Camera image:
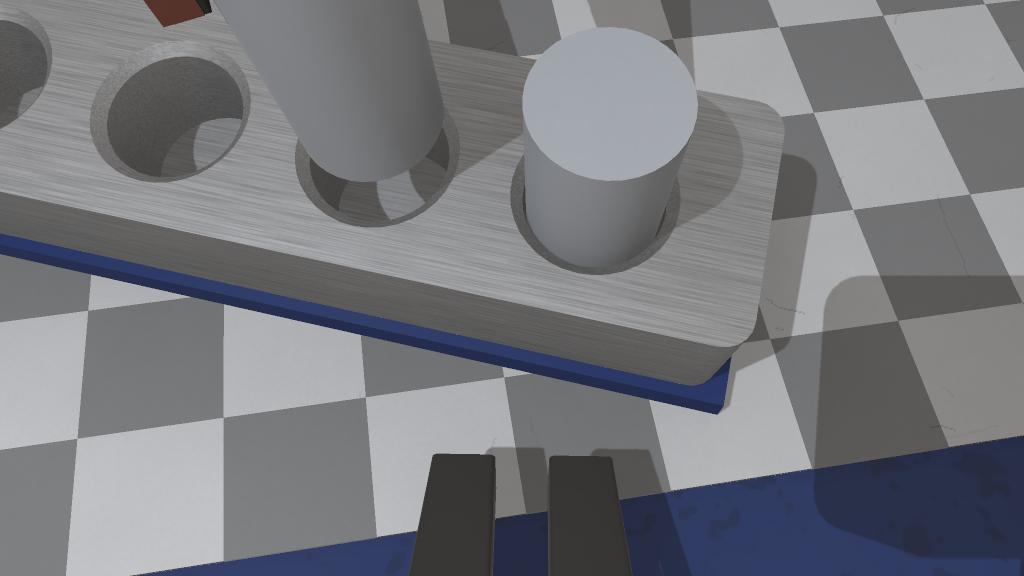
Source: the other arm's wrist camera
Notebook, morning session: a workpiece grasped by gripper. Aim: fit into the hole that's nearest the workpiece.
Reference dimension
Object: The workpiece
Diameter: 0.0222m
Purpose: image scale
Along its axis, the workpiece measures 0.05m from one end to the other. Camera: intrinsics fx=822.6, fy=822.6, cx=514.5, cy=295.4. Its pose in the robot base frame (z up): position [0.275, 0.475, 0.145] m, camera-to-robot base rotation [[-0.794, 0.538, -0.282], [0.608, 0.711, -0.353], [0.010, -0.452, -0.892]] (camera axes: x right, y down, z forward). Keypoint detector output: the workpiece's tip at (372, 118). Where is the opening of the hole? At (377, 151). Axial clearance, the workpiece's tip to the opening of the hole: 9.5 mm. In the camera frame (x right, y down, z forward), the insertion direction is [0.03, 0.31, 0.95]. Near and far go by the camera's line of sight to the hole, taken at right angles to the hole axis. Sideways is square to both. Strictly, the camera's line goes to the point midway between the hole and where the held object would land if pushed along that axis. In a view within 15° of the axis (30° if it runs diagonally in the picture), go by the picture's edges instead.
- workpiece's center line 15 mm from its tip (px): (348, 62)
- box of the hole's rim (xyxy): [306, 89, 447, 216]
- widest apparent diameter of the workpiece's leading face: 131 px
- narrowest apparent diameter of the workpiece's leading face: 114 px
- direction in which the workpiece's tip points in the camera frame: [0.05, 0.30, 0.95]
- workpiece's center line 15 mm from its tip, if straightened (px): (351, 61)
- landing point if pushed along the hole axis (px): (383, 148)

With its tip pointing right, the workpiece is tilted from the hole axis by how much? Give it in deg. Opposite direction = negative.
1

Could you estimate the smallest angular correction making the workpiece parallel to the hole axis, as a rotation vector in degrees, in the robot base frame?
[0, -1, 0]

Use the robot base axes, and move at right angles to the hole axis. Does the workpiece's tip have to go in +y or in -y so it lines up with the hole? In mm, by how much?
0.2 mm -y

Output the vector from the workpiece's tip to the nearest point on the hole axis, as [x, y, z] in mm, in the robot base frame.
[1.1, -0.2, -0.1]

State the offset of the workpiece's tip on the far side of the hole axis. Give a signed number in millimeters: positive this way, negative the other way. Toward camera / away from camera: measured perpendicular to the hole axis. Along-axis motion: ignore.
0.1

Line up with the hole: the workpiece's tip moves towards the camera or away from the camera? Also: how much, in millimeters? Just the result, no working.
0.1 mm towards

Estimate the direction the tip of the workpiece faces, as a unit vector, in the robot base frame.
[-0.14, -0.09, -0.99]
